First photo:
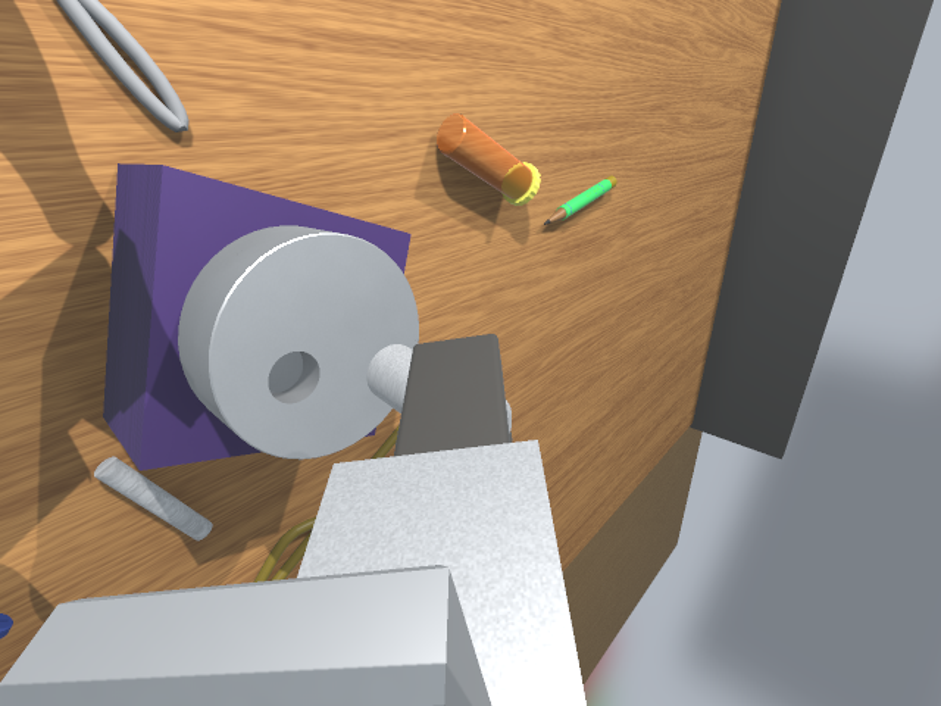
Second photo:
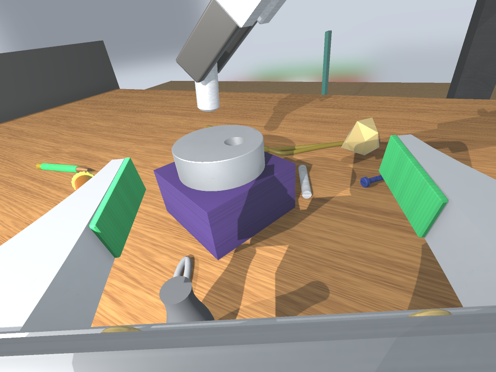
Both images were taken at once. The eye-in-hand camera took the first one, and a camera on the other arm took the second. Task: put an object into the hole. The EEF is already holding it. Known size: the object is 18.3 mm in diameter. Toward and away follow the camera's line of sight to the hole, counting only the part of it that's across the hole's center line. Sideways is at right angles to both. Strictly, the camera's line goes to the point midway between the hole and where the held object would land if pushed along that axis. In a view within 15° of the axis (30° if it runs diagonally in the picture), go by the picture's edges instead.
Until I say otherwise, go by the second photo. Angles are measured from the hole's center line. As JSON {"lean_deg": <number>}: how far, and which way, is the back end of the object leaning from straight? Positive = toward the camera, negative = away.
{"lean_deg": 3}
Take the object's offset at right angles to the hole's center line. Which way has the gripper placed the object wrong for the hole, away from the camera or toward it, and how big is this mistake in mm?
Away from the camera, 6.4 mm.
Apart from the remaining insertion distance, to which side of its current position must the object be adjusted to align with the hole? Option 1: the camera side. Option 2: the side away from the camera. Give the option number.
1
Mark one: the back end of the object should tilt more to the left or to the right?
left
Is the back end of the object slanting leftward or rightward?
It slants rightward.
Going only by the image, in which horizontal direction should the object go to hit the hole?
Rightward
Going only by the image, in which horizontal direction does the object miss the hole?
Leftward
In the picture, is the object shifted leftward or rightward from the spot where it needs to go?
It's shifted leftward.
